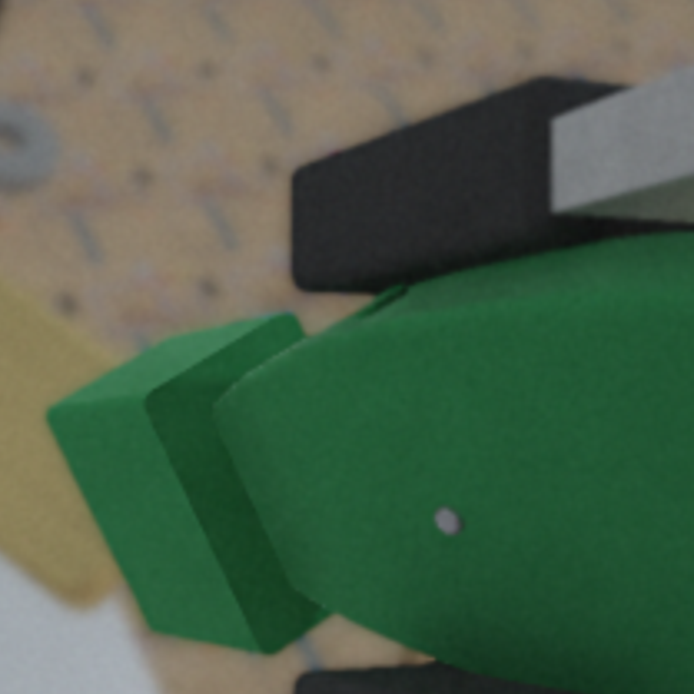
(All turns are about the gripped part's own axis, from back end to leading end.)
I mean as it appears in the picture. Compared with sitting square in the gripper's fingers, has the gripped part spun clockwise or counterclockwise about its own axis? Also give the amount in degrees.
28 degrees counterclockwise
